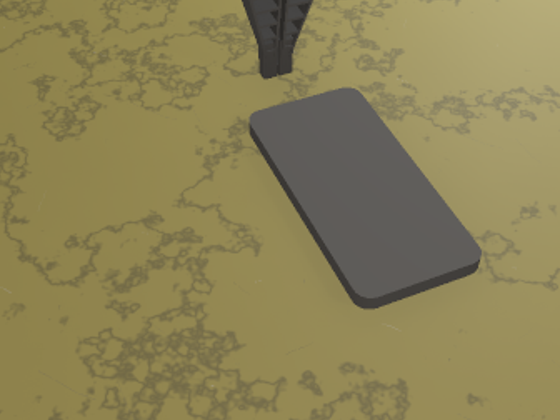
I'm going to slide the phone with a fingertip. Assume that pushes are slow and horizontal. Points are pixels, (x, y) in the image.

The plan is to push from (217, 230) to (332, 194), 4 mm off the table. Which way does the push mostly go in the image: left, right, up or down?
right

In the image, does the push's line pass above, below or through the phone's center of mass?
Through it

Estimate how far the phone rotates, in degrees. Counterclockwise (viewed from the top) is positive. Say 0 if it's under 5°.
0
